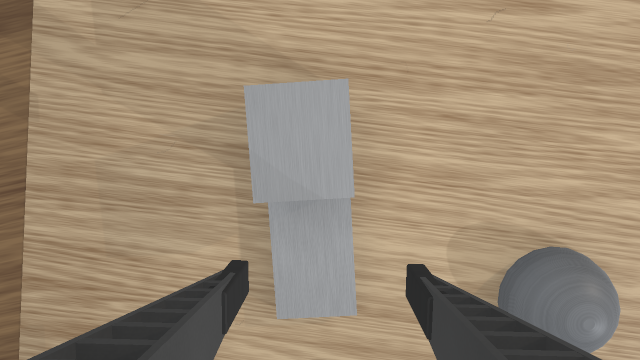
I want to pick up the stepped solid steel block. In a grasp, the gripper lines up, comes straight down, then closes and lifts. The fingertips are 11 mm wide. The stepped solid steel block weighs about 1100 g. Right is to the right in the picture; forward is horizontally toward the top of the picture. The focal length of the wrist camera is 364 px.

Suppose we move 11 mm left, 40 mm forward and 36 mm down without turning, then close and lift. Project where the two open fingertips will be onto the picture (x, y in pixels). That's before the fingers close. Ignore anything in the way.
[242, 171] and [370, 173]

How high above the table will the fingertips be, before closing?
28 mm

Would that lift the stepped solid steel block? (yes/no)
yes
